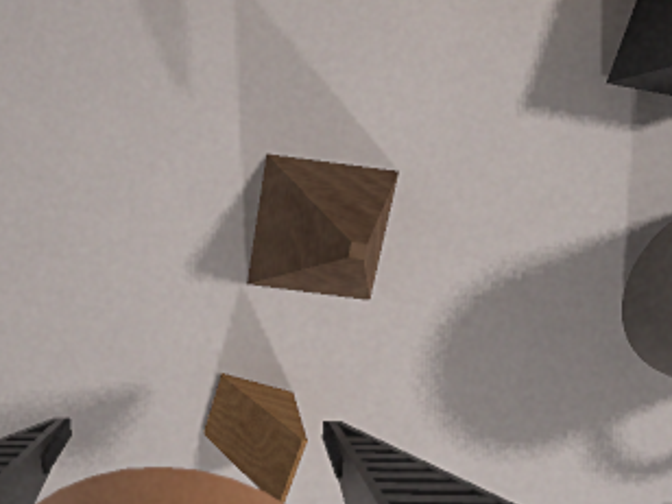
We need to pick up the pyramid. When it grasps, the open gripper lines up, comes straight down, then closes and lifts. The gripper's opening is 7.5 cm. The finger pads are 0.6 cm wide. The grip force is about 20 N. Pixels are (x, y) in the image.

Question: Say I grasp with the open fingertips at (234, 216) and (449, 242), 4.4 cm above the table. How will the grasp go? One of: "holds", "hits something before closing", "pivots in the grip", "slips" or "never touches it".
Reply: holds
